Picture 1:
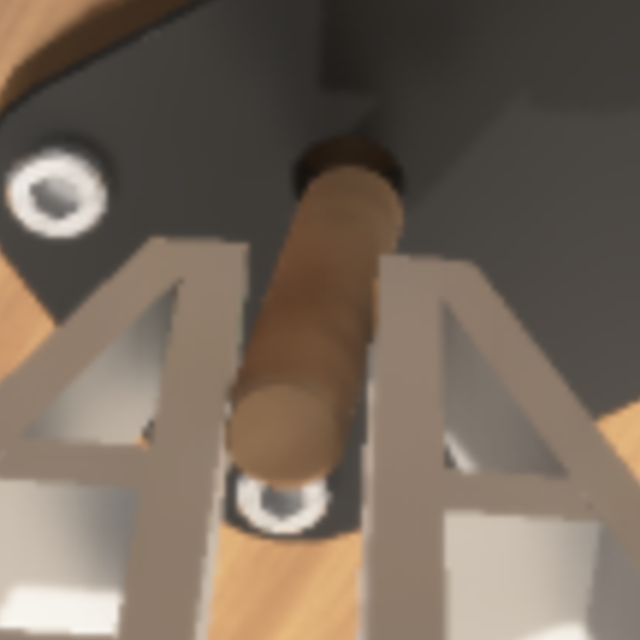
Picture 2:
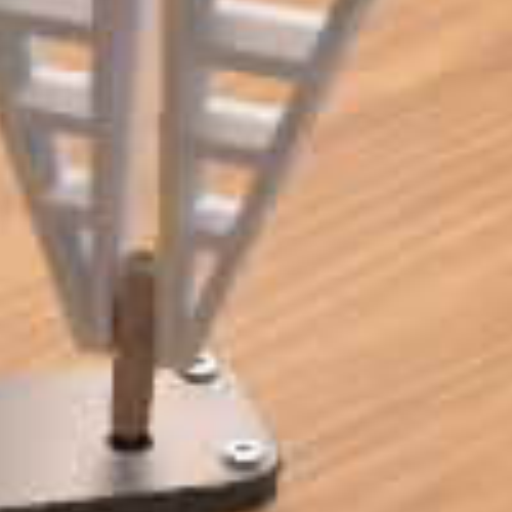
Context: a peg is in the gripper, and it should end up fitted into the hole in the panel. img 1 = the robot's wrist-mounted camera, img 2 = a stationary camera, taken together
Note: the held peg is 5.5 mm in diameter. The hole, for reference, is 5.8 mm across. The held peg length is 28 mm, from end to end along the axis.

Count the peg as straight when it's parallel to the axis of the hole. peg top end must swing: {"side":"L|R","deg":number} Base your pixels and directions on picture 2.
{"side":"L","deg":2}
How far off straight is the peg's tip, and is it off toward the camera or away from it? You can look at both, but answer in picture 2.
11°, away from the camera
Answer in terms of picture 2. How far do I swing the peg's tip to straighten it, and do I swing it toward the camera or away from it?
11°, toward the camera
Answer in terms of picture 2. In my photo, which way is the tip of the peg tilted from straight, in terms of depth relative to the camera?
Away from the camera
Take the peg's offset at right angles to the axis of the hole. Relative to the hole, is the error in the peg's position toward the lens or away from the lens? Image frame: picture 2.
Away from the lens
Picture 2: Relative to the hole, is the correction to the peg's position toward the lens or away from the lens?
Toward the lens
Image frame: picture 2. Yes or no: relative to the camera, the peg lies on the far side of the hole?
Yes
